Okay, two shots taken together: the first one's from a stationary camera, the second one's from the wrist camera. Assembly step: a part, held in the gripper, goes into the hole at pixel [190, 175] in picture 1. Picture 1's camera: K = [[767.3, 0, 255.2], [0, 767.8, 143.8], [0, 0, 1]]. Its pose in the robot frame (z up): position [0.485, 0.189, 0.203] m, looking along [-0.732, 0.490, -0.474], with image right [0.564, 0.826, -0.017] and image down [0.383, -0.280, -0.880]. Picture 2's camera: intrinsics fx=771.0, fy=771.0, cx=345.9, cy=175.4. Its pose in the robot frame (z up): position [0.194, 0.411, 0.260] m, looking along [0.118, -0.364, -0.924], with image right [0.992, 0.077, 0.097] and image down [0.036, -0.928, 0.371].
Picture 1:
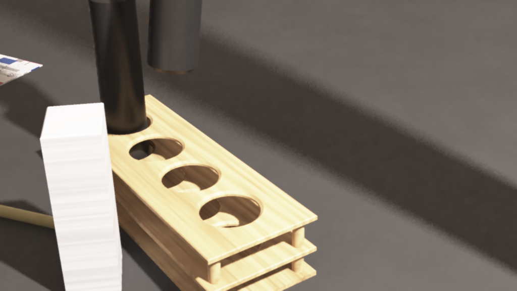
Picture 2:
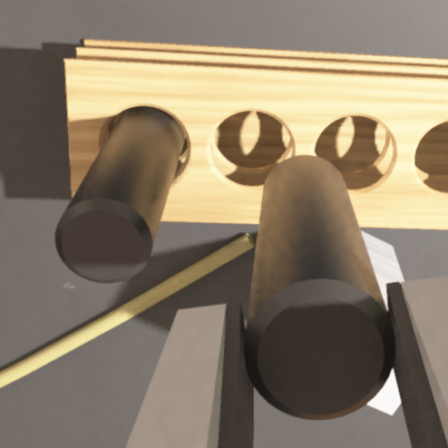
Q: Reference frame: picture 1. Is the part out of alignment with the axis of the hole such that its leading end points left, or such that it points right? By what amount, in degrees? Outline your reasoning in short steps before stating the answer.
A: Leading end at (172, 68)
20 mm back along its center line: (174, 22)
If it were straight, that would be at (168, 24)
The difference has a component of 6.0 px right
At about 2.37 px/mm, that's 6.0 / 2.37 = 2.5 mm
Its back end leans asin(2.5 / 20) = 7° that way, so its leading end points left
Answer: 7° left

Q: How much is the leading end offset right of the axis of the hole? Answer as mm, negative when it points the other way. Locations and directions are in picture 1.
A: -4.5

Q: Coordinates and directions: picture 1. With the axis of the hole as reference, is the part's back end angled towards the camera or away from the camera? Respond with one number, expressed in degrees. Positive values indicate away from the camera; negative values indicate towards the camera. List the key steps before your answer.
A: If it were straight, the part would be seen about 68° from end-on
It's seen about 74° from end-on
Its back end leans 74 - 68 = 6° away from the camera, so its leading end points towards the camera
Answer: 6

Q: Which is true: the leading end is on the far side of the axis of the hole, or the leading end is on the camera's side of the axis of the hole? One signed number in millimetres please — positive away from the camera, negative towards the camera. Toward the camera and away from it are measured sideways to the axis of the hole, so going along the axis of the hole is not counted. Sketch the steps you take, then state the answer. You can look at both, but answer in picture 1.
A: Picture 1: leading end at (172, 68), hole at (190, 175)
Picture 2: leading end at (304, 194), hole at (354, 154)
Let g be the gap along the axis, d the offset away from picture 1's camera, and s the offset to the right in picture 1
s ≈ -4.5 mm
In picture 1 it looks 47.2 mm out along the axis: 0.86 g + 0.51 d = 47.2
In picture 2 it looks 6.1 mm out along the axis: 0.36 g - 0.7 d - 0.62 s = 6.1
Solving: g = 44.2 mm, d = 18.0 mm
Answer: 18.0
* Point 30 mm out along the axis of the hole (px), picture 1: (185, 114)
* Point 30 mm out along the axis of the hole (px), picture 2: (365, 191)
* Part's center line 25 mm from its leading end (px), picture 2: (307, 220)
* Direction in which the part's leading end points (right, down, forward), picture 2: [-0.08, -0.22, 0.97]
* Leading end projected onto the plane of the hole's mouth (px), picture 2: (298, 139)
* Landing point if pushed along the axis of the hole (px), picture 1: (178, 156)

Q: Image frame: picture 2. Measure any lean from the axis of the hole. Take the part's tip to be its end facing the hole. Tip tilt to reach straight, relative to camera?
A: 9° toward the camera.

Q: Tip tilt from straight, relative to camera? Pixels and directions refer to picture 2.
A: 9° away from the camera.
